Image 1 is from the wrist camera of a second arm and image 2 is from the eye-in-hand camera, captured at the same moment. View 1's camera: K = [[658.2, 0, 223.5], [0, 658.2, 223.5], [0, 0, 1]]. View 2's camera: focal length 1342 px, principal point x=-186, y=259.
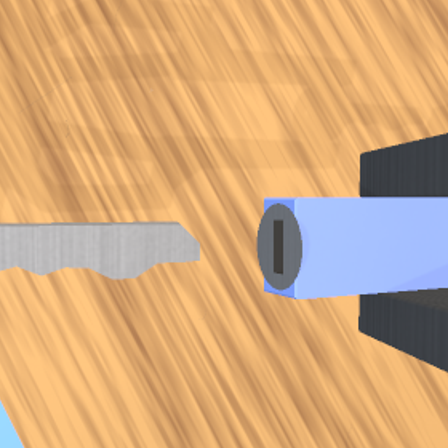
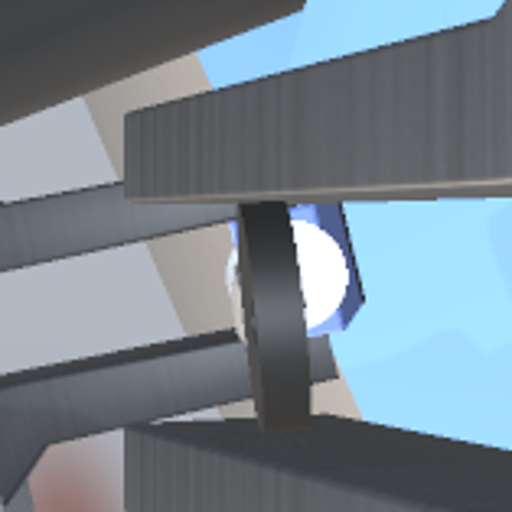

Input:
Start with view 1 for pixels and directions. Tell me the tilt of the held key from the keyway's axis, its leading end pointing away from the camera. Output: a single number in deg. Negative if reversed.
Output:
-11
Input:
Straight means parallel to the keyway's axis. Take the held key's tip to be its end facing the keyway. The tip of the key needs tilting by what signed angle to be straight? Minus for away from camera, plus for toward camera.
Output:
-11°
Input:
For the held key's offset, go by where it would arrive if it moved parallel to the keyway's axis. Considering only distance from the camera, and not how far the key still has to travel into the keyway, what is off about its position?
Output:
It is too close to the camera
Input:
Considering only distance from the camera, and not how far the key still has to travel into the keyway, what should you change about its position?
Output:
Move it farther from the camera
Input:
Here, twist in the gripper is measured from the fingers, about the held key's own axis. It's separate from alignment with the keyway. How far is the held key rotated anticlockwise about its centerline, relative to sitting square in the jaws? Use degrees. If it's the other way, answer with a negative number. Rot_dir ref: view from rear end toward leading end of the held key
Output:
6
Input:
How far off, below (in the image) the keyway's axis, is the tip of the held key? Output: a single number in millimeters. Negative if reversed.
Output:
0.1
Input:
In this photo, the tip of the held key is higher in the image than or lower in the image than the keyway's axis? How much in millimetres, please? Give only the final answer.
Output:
0.1 mm lower
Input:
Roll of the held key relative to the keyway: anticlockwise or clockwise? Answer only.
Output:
clockwise
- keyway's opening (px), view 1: x=278, y=246
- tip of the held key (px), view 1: x=197, y=250
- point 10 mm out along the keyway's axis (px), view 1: x=224, y=248
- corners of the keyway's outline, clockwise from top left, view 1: x=273, y=219, x=283, y=220, x=283, y=274, x=273, y=272
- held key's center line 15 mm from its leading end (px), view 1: x=97, y=252
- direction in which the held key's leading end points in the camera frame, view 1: [0.96, -0.01, 0.26]
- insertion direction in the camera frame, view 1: [0.89, -0.02, 0.45]
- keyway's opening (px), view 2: x=285, y=276
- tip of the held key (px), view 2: x=243, y=293
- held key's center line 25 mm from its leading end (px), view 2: x=257, y=304
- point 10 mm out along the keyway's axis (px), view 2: x=275, y=282
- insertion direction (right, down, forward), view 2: [0.43, -0.07, 0.90]
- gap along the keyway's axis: 16.1 mm
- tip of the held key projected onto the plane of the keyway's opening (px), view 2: x=261, y=281
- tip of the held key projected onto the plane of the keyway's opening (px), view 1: x=288, y=247
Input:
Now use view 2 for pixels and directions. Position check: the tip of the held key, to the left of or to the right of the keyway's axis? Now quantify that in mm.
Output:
2.9 mm left
